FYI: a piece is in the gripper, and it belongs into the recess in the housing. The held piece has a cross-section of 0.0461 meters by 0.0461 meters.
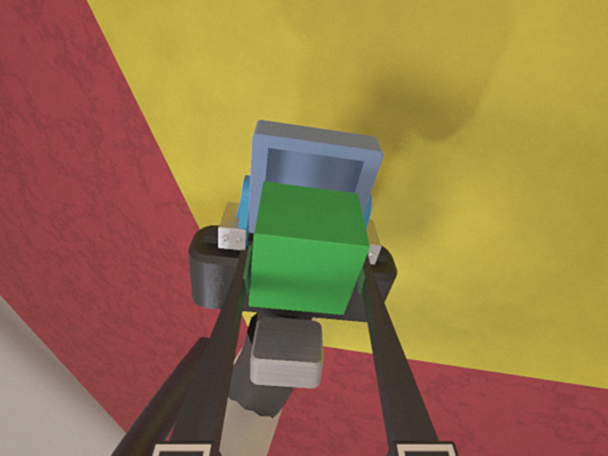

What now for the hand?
Move the piece 3 mm right. Then push it straight in.

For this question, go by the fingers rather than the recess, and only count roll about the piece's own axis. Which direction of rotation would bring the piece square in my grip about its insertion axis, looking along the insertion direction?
Counterclockwise

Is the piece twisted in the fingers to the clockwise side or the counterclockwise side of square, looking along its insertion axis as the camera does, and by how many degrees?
the clockwise side, 9 degrees
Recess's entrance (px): (309, 194)
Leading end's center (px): (304, 223)
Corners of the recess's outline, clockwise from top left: (268, 147), (364, 161), (342, 232), (261, 223)
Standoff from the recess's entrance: 26 mm
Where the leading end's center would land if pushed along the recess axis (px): (304, 195)
